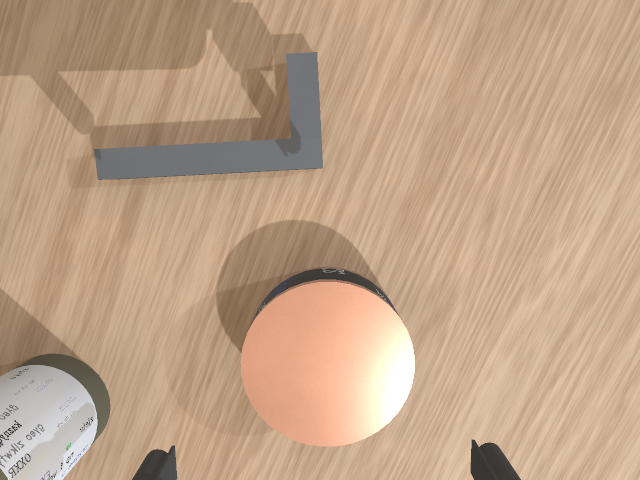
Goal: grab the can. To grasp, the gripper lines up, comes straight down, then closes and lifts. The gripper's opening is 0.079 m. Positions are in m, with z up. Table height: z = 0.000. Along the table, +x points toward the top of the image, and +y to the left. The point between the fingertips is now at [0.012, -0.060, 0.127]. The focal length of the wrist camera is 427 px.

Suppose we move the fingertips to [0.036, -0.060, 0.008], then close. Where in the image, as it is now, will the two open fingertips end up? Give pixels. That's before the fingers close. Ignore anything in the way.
[246, 275] and [393, 272]

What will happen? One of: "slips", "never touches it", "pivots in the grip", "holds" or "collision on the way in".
slips

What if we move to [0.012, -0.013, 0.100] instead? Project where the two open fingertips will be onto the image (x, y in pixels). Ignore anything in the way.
[60, 408] and [299, 403]

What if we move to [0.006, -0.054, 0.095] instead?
[189, 417] and [418, 412]
